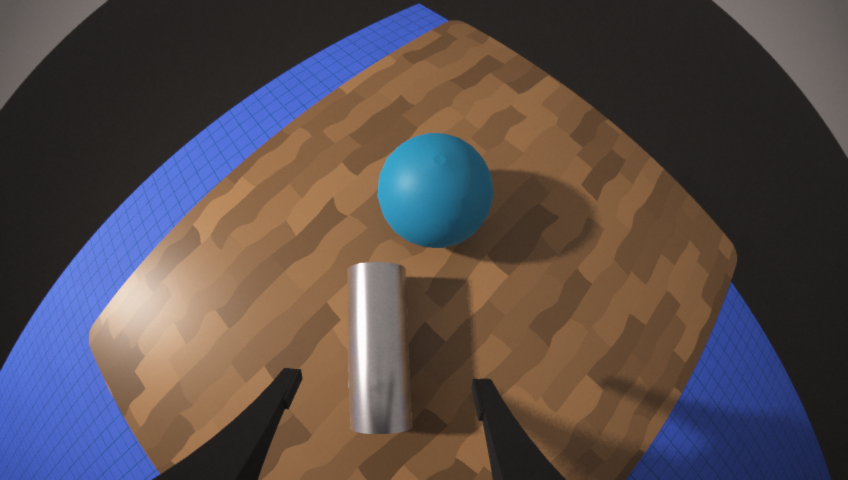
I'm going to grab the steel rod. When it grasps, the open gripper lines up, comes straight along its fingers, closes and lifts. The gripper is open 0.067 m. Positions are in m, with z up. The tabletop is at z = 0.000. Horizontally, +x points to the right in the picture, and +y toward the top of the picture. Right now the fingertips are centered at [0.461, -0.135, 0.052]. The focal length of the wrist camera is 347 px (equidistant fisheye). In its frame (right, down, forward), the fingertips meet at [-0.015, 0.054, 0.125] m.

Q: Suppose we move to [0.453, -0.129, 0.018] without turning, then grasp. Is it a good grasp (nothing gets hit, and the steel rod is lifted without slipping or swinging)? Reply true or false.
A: true
